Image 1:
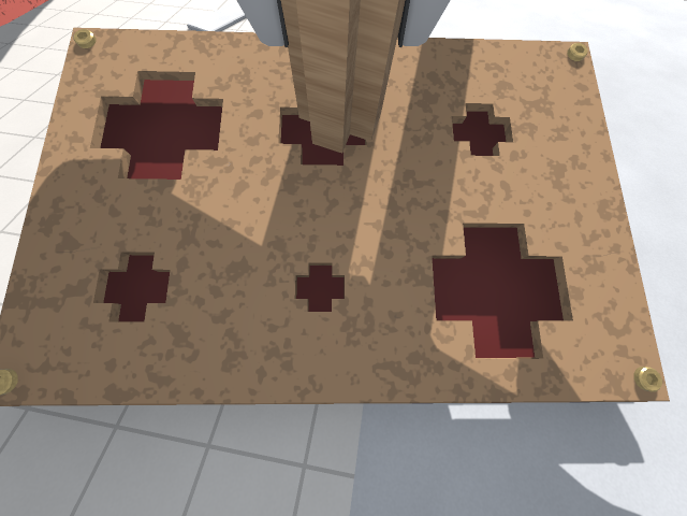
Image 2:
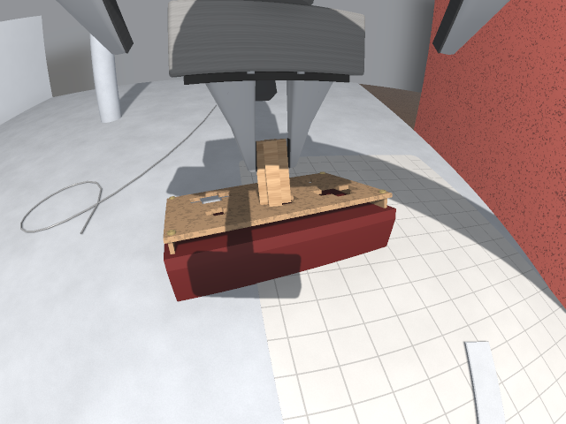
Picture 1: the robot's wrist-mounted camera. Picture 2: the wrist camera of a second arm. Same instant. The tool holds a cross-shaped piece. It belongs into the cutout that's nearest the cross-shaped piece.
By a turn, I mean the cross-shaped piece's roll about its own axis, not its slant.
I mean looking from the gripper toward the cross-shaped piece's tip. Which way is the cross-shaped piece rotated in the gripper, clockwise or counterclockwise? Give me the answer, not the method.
clockwise
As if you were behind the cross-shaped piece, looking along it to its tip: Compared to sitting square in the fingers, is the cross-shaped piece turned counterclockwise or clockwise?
clockwise
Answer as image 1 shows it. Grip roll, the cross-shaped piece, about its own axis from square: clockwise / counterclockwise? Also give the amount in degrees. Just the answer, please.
19 degrees clockwise
